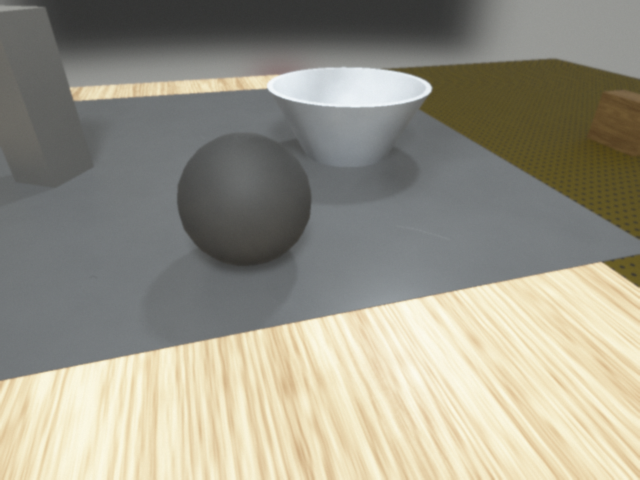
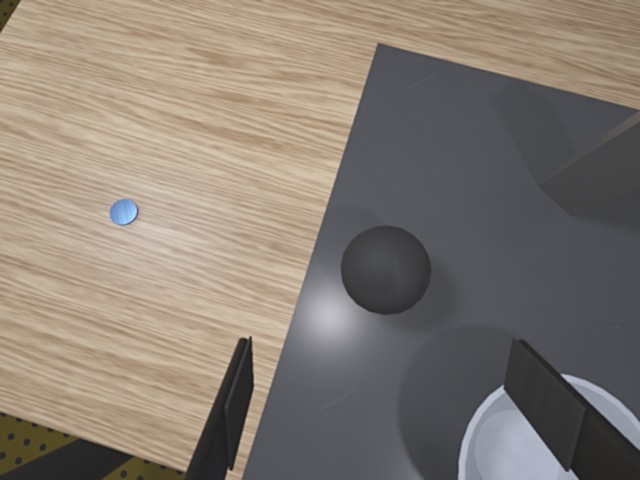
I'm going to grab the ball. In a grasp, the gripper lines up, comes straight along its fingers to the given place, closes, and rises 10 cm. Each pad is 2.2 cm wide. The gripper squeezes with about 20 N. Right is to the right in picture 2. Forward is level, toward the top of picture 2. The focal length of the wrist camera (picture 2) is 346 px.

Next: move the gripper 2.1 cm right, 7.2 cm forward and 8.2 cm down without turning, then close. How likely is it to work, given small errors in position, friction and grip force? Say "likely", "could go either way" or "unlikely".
could go either way

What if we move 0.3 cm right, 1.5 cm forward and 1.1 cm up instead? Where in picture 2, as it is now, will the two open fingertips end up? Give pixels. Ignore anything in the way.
[259, 322] and [527, 324]

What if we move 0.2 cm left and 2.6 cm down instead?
[258, 356] and [471, 358]

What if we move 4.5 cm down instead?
[268, 353] and [459, 354]

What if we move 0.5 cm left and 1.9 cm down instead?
[248, 357] and [471, 359]

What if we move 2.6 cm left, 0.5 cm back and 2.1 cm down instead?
[202, 369] and [424, 371]

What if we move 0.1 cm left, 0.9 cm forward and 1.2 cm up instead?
[244, 339] and [517, 341]

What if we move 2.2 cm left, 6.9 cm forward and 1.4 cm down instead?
[218, 202] and [424, 205]

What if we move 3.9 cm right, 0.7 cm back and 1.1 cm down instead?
[354, 378] and [590, 379]
